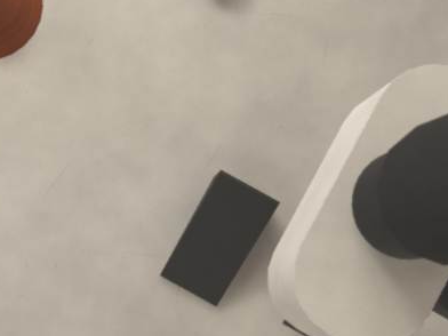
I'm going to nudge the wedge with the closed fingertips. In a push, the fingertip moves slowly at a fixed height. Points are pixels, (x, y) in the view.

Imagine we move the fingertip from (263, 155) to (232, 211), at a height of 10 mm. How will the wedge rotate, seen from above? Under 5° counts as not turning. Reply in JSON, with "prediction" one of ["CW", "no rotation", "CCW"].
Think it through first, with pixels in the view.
In the view, it goes mostly down.
The center of mass is at (224, 226).
The push's line passes through the center of mass.
Pushing down, through the center of mass, slides it with almost no turn.
Answer: {"prediction": "no rotation"}
